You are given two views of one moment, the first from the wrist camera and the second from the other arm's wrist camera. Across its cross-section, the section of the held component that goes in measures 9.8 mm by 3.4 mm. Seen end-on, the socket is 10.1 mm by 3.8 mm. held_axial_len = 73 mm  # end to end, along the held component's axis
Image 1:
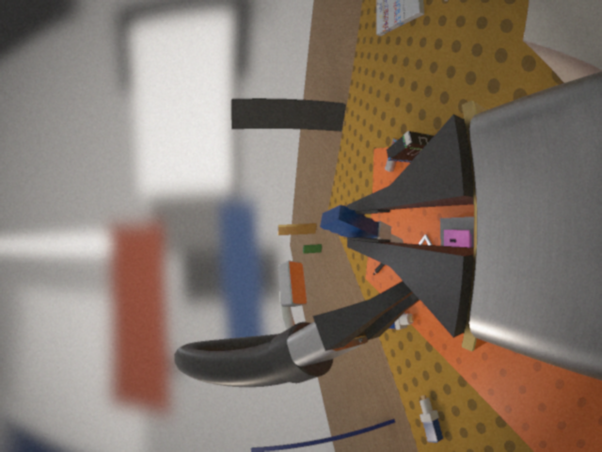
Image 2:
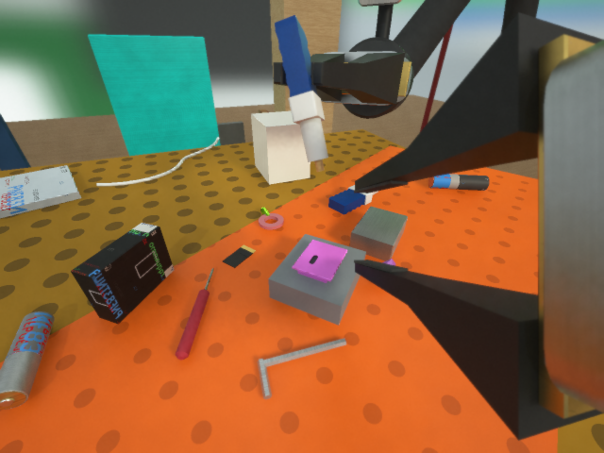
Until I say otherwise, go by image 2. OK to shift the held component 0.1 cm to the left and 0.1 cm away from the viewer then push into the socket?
No. That move goes the wrong way. Tilt the held component's tail end 15.3° to the right and 20.0° toward the viewer, pivoting on its tip. Twist it 14.8° clockwise, as seen from its tail end. Move the held component 0.1 cm to the left and 0.1 cm toward the viewer. Then guide it straight in.

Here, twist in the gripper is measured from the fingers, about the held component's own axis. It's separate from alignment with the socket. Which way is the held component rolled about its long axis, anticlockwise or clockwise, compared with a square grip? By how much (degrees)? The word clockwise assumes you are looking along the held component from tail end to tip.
anticlockwise, 12.8°
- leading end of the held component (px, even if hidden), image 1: [401, 247]
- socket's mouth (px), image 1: [452, 240]
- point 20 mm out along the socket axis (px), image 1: [438, 242]
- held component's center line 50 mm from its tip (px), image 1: [356, 227]
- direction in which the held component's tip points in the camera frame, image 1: [0.86, 0.33, 0.38]
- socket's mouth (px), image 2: [313, 259]
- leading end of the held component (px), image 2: [320, 171]
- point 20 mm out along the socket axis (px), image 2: [314, 236]
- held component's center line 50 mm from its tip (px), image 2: [300, 76]
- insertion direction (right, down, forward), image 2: [-0.02, 0.83, 0.56]
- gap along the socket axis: 6.5 cm
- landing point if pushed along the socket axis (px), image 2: [315, 258]
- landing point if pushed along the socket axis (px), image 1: [454, 241]

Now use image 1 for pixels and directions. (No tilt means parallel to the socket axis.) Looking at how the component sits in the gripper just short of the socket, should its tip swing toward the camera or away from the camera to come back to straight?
Its tip should swing 15.9° toward the camera.
